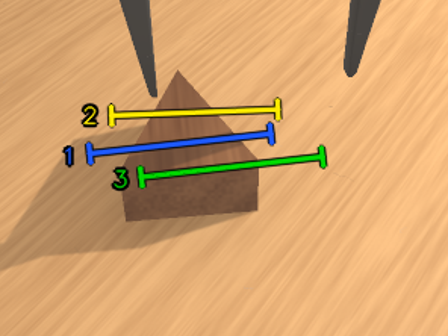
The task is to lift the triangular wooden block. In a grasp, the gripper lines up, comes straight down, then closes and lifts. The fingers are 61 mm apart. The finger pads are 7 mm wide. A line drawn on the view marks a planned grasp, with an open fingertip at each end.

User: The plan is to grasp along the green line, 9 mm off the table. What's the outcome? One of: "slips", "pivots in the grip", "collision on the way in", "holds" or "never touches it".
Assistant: collision on the way in
